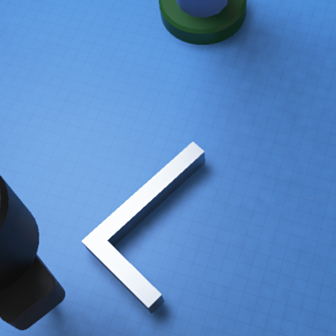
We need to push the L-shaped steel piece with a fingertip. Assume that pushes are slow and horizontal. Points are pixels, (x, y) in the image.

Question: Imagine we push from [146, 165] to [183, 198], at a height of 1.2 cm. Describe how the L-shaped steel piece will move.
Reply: It slides, and turns clockwise by about 25° (seen from above).
